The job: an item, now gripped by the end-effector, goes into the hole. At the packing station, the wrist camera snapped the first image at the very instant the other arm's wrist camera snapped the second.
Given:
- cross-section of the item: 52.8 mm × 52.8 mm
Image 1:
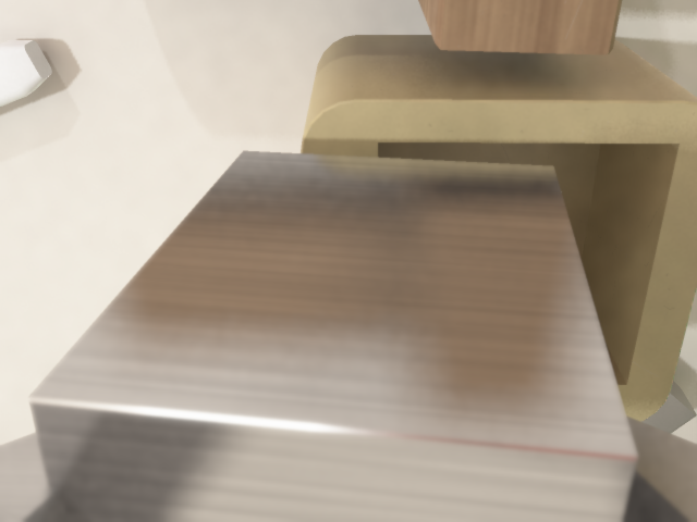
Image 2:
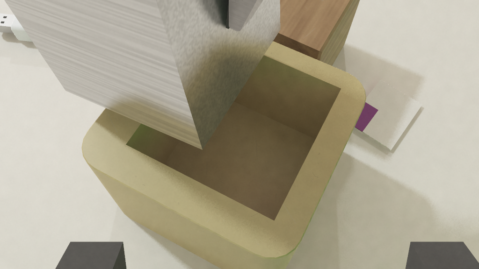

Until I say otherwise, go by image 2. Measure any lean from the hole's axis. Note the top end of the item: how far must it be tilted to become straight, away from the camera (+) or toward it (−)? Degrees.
-6°
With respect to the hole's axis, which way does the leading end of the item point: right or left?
Right
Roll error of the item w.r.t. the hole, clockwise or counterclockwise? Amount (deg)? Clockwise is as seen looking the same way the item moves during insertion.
0°
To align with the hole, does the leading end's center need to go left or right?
Right
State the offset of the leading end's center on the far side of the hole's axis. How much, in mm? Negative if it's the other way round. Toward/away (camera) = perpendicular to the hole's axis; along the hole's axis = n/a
16.4
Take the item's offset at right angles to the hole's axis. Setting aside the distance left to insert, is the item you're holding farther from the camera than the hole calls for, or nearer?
Farther
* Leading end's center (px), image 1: [390, 293]
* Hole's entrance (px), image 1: [512, 273]
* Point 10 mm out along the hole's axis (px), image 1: [522, 299]
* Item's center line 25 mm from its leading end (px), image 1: [374, 369]
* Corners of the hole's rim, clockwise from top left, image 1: [378, 142], [679, 143], [626, 385], [373, 382]
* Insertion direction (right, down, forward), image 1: [0.01, -0.47, 0.88]
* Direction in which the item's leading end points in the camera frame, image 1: [0.15, -0.44, 0.89]
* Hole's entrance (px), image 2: [237, 115]
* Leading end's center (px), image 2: [175, 60]
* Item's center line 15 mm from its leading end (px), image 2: [165, 27]
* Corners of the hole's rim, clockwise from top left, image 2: [207, 31], [341, 88], [274, 220], [125, 144]
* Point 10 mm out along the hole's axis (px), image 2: [237, 100]
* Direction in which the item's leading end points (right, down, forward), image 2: [0.09, 0.53, 0.84]
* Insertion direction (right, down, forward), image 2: [-0.01, 0.46, 0.89]
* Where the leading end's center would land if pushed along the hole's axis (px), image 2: [179, 81]
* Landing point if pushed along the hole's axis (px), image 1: [388, 261]
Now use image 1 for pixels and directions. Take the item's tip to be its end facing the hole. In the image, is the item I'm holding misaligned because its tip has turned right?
Yes
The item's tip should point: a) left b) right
a
